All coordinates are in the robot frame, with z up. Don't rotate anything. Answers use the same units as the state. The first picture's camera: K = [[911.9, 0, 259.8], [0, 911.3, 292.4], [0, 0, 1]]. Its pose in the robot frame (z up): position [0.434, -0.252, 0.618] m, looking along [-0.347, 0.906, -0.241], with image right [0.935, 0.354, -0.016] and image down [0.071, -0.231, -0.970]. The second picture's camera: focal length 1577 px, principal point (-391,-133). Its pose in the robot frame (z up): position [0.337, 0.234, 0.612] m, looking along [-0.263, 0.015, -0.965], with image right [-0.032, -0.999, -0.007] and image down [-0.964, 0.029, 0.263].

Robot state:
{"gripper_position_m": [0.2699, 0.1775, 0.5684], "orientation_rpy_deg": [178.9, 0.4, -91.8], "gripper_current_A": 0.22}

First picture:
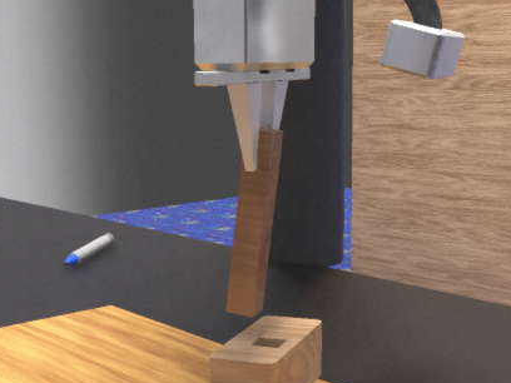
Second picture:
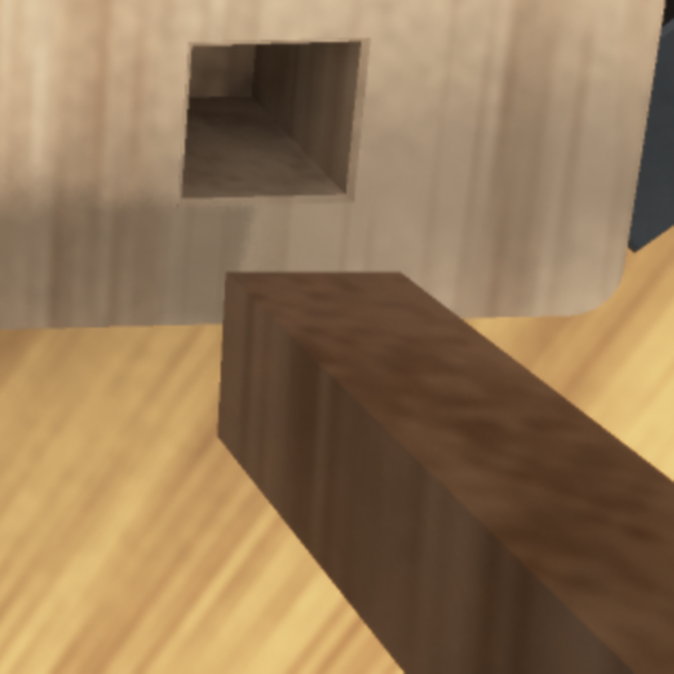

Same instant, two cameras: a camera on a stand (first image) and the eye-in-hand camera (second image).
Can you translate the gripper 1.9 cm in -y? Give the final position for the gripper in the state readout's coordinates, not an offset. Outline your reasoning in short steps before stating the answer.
Now at [0.2699, 0.1775, 0.5684]
Move by [0.0000, -0.0190, 0.0000]
x: 0.2699 + 0.0000 = 0.2699
y: 0.1775 - 0.0190 = 0.1585
z: 0.5684 + 0.0000 = 0.5684
Answer: [0.2699, 0.1585, 0.5684]
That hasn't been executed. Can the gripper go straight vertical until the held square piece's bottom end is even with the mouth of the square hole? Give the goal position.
[0.2699, 0.1775, 0.5531]
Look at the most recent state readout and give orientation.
[178.9, 0.4, -91.8]
